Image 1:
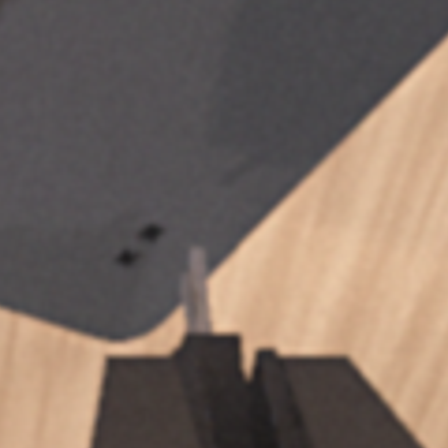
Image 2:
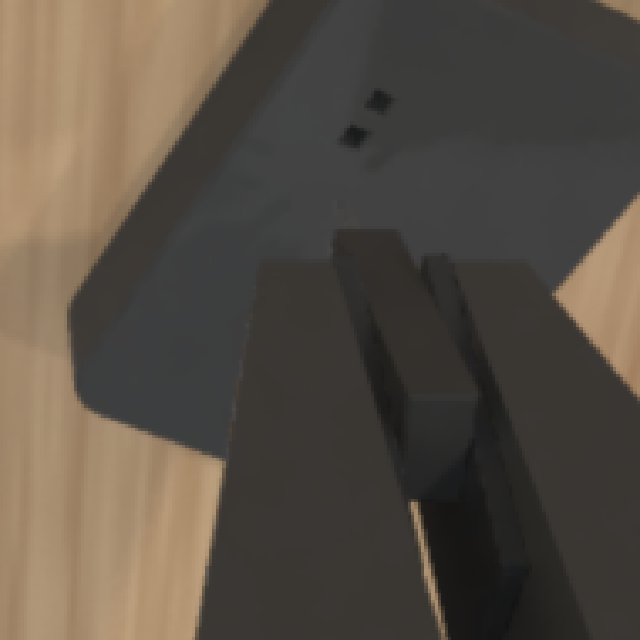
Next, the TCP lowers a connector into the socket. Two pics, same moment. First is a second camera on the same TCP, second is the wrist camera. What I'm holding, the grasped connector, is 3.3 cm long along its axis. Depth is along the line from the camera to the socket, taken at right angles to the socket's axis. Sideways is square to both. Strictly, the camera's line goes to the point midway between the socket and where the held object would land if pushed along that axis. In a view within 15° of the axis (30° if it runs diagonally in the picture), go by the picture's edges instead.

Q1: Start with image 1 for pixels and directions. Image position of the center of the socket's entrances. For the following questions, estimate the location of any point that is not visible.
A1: (140, 246)
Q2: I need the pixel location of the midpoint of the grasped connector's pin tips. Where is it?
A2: (191, 264)
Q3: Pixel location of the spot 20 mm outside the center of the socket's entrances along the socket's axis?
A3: (168, 433)
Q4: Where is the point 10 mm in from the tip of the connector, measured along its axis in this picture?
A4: (203, 371)
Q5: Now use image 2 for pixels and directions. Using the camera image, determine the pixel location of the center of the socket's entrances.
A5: (366, 120)
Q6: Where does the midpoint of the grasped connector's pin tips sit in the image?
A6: (337, 226)
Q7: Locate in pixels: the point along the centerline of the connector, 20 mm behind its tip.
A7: (393, 353)
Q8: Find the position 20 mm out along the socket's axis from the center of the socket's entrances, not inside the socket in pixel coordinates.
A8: (416, 276)
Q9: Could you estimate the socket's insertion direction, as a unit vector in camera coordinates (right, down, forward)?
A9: [0.00, -0.65, 0.76]
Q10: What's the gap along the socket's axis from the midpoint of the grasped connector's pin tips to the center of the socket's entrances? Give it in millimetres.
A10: 6.7 mm
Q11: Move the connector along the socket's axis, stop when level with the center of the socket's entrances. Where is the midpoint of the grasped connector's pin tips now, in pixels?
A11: (323, 177)
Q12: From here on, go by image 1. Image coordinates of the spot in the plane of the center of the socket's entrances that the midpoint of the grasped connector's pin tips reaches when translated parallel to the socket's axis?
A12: (181, 204)
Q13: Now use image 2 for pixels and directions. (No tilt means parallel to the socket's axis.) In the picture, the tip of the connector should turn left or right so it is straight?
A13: right
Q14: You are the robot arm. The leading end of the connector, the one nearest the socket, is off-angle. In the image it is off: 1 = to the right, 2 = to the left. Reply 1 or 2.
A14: 2
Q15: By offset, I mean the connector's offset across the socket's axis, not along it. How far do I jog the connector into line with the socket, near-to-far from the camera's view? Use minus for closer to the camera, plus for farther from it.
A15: -3.9 mm
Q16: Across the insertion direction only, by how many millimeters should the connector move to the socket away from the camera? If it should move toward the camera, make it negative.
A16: -3.9 mm
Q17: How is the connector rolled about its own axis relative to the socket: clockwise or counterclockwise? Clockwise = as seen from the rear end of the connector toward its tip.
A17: counterclockwise
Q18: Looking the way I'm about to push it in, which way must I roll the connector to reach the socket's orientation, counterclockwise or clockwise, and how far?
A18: Clockwise, 25°.
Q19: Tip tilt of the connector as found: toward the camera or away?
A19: As found, the tip is tilted 9° away from the camera.
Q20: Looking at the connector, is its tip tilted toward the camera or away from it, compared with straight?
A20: away
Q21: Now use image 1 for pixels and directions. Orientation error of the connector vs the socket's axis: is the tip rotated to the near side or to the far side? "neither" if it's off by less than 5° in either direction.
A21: near side
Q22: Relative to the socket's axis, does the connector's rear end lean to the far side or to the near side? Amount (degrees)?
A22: far side, 10°
